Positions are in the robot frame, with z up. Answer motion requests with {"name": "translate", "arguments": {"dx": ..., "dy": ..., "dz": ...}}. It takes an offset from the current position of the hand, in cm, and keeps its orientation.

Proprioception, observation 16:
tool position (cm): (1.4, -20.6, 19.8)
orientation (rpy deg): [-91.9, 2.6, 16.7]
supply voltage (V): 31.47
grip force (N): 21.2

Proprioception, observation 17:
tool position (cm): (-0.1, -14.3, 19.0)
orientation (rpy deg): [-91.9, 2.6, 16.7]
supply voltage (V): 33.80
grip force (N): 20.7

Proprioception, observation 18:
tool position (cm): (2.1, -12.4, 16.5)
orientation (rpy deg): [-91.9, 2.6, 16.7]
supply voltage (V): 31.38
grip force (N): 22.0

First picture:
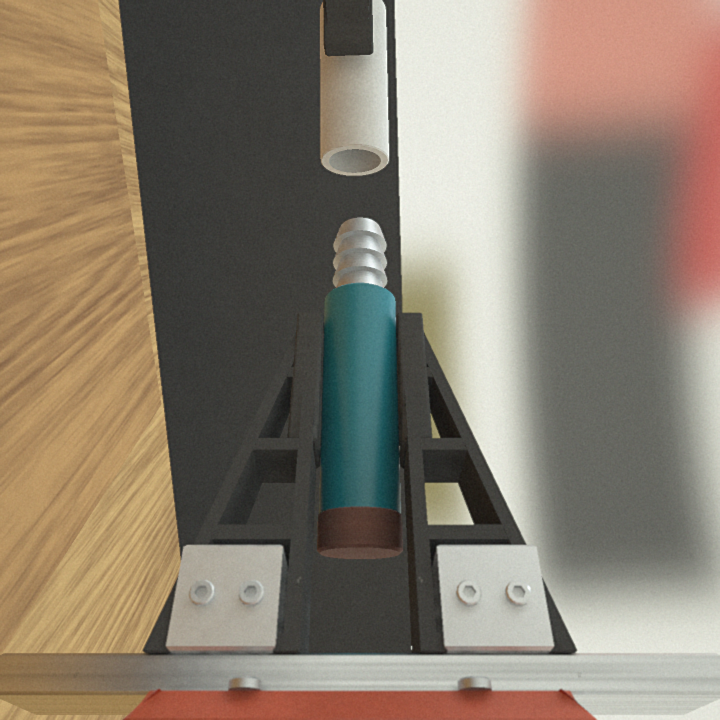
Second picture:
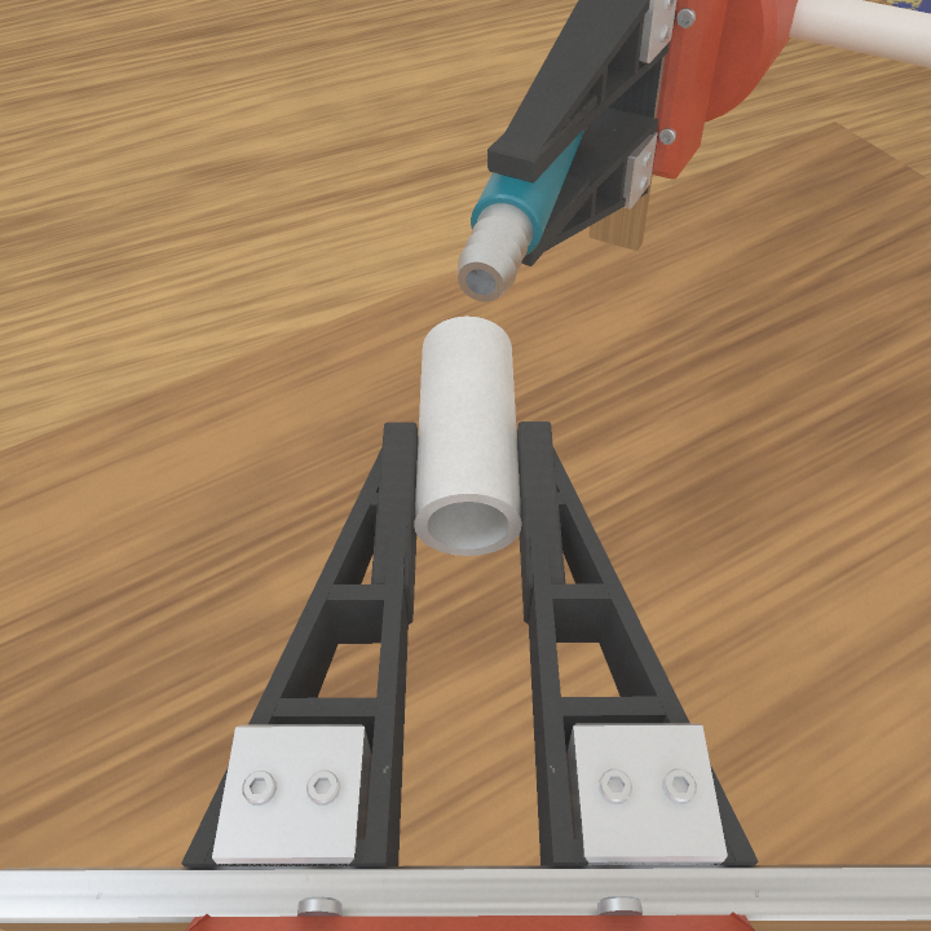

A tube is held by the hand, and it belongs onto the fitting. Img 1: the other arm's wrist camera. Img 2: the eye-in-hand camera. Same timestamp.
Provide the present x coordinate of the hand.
2.1

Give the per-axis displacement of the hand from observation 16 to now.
(0.7, 8.2, -3.3)

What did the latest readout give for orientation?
[-91.9, 2.6, 16.7]
